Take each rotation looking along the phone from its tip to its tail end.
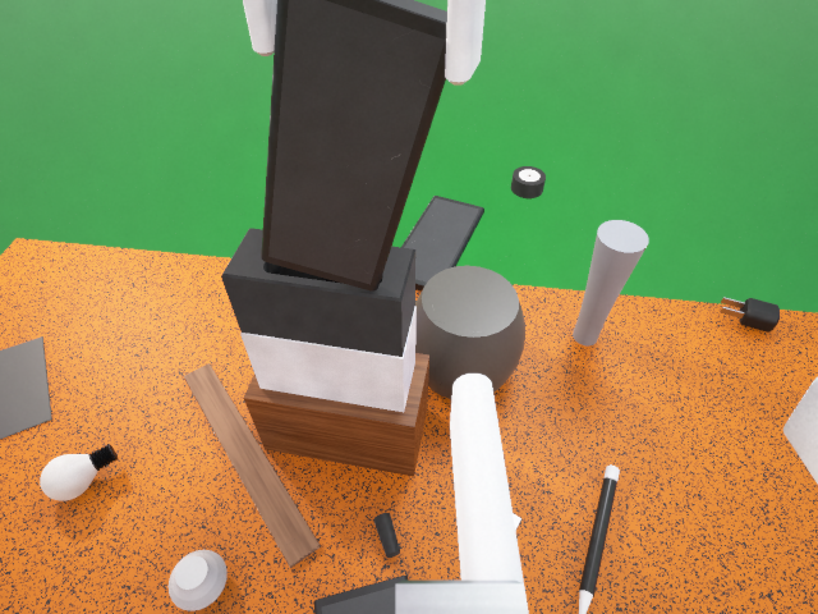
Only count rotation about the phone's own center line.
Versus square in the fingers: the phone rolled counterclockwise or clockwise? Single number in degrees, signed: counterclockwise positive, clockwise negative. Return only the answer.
-11.4

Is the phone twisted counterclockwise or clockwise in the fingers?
clockwise

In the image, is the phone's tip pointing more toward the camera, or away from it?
away
